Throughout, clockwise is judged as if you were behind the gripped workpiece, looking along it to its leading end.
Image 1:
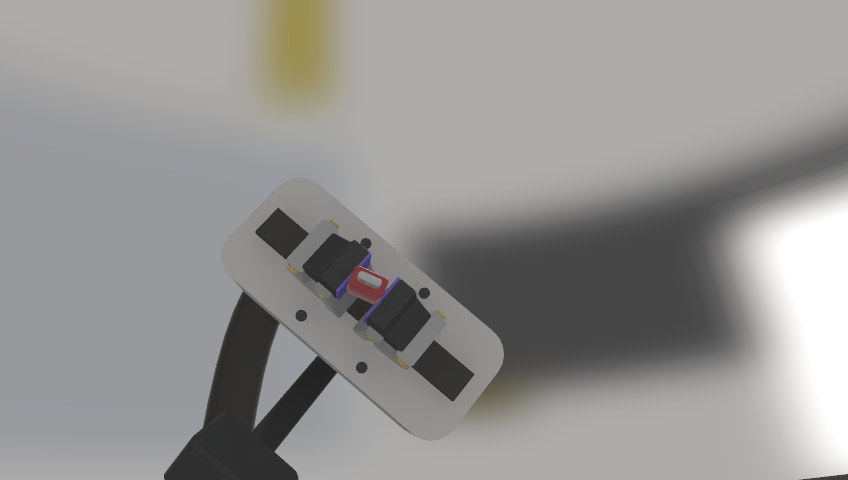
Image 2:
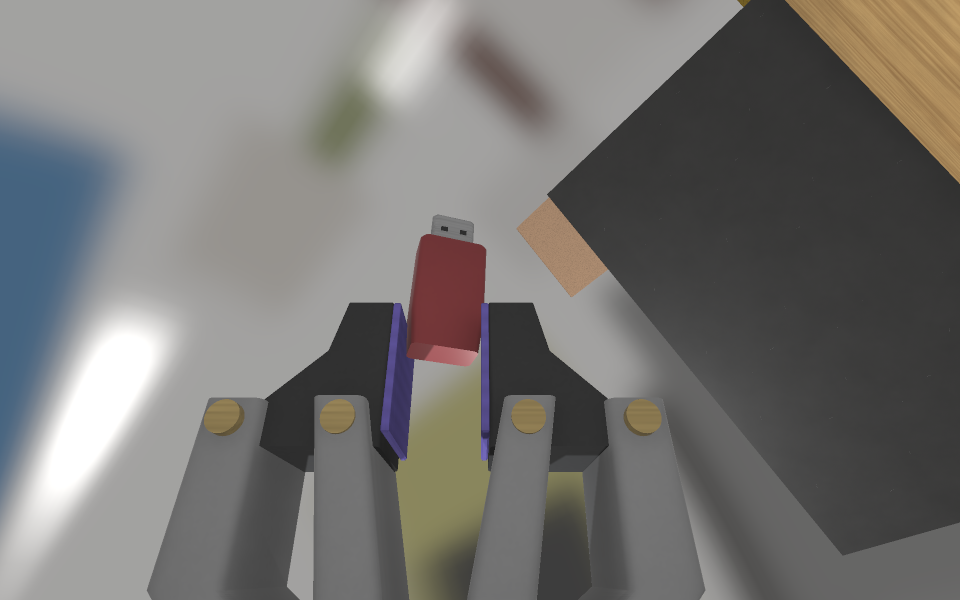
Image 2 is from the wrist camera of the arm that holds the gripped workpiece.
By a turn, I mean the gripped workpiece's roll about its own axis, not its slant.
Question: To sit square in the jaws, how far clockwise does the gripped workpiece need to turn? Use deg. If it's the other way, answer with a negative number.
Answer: -16
